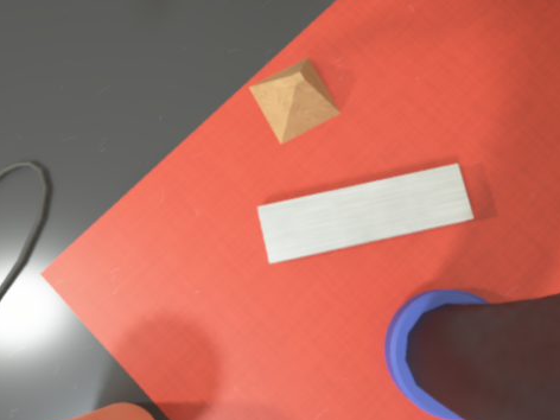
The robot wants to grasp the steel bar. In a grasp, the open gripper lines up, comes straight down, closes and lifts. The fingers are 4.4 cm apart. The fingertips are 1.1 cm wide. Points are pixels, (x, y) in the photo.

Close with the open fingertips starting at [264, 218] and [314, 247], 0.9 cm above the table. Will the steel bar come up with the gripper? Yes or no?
No
